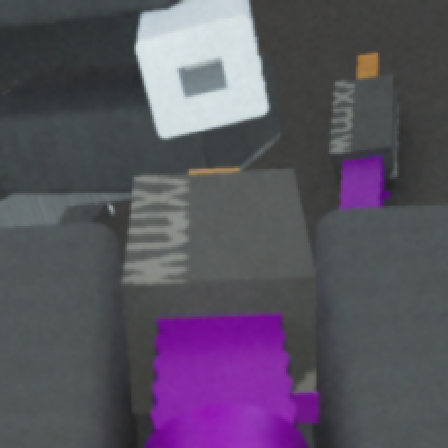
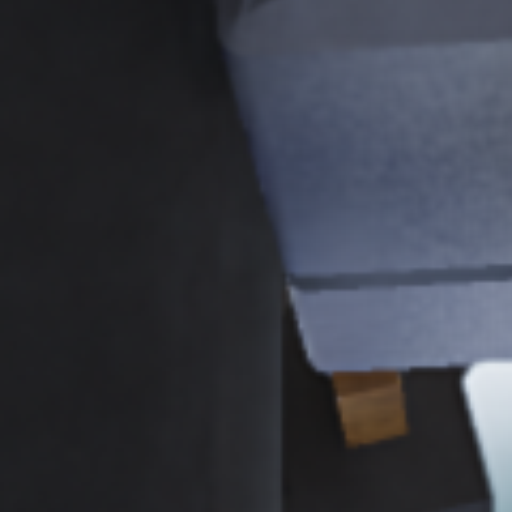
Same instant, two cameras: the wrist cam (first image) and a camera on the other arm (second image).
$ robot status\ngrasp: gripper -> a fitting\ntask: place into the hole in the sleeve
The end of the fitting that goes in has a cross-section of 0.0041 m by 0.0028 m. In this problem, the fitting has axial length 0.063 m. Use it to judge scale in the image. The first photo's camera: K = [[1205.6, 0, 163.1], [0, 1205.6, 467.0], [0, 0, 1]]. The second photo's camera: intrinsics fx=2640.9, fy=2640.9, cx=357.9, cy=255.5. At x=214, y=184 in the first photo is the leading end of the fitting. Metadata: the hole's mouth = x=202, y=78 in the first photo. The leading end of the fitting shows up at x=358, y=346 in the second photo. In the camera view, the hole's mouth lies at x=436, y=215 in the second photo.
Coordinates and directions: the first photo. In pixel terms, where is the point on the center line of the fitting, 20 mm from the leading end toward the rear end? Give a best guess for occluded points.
x=218, y=285
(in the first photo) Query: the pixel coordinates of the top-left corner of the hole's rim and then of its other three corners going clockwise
x=177, y=68, x=221, y=57, x=228, y=88, x=184, y=98
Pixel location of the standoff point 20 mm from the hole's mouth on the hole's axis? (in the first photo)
x=204, y=146
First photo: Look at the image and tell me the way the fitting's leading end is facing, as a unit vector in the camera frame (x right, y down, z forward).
[0.02, -0.54, 0.84]
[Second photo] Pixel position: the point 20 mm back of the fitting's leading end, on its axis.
x=376, y=440
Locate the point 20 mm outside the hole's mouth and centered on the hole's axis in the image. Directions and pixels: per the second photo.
x=444, y=347
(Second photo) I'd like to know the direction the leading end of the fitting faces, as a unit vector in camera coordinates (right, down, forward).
[-0.04, -0.26, -0.96]
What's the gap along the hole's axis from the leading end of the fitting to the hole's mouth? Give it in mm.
19.1 mm
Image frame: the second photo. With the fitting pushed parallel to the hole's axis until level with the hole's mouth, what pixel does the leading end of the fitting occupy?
x=333, y=221
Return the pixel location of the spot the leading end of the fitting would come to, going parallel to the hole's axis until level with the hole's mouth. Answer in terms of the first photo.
x=211, y=115
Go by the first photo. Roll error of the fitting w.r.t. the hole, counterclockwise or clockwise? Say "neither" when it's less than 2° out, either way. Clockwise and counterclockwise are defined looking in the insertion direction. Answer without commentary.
Clockwise
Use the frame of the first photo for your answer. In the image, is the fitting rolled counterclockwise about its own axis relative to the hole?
No
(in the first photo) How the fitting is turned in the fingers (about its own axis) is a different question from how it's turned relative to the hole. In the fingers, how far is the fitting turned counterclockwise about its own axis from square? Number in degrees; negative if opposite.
0
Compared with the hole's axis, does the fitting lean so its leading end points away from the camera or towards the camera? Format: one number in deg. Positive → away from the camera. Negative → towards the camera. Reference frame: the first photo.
0
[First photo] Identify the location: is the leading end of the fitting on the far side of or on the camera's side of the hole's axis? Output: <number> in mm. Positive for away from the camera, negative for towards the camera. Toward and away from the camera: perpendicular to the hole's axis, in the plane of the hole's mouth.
+3.6
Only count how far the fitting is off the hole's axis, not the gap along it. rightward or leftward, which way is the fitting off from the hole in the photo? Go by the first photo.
rightward
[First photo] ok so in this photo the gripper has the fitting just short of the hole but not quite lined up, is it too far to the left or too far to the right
too far to the right
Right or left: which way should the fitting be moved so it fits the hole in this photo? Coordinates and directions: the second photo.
right
